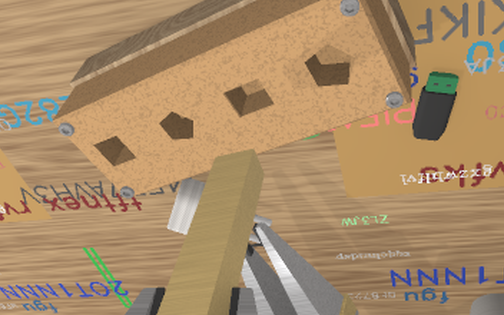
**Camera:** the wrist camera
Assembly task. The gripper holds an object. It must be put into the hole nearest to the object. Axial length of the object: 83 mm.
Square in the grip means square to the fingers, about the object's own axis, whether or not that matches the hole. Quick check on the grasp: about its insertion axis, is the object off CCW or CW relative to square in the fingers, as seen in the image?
CCW
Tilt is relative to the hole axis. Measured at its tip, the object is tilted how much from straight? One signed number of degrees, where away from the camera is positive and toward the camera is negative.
+7°
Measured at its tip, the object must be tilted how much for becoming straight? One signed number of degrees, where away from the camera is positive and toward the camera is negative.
-7°
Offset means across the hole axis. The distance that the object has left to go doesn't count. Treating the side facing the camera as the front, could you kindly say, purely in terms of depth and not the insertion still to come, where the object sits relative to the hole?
In front of it
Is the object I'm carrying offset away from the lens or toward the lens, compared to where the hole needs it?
It's offset toward the lens.
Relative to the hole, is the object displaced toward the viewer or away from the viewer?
Toward the viewer
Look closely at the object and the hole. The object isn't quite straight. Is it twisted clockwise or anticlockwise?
clockwise
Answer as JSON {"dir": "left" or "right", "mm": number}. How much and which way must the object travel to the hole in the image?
{"dir": "left", "mm": 3.4}
